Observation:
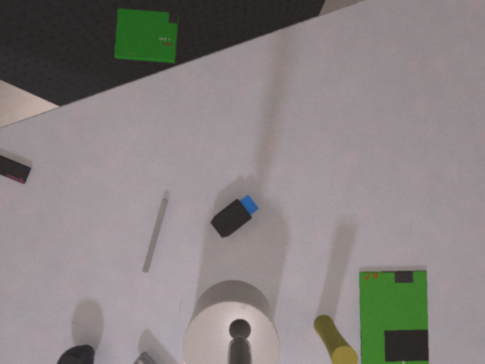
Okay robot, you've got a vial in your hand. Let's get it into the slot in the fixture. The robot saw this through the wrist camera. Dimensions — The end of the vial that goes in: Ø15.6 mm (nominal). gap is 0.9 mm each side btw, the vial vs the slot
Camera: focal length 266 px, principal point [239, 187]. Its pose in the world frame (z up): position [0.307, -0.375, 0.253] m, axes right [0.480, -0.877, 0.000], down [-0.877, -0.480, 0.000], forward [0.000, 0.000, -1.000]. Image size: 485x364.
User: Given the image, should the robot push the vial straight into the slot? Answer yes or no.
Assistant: Yes. It's lined up and straight, so slide it straight in.
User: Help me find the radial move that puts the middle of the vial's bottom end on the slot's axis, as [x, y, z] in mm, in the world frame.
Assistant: [0.1, -0.2, 0.0]
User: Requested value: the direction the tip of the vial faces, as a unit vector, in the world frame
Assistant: [0.00, 0.00, -1.00]
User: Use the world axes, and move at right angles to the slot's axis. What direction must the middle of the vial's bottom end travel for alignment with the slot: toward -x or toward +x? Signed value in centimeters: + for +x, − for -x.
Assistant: 0.0
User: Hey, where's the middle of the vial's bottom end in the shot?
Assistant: [239, 336]
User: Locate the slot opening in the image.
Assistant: [239, 329]
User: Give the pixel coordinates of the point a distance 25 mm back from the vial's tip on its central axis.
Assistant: [239, 358]
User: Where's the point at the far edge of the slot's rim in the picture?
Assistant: [240, 340]
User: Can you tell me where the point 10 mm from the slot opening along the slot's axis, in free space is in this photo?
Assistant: [240, 337]
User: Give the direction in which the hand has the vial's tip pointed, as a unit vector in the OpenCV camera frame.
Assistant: [0.00, 0.00, 1.00]
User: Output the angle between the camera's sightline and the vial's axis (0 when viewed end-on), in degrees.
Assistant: 29.0 degrees
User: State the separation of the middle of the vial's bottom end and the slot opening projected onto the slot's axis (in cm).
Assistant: 1.0 cm
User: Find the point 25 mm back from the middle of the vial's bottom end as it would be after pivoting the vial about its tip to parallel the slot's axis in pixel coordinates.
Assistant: [239, 358]
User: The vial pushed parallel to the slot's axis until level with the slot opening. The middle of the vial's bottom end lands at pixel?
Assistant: [239, 329]
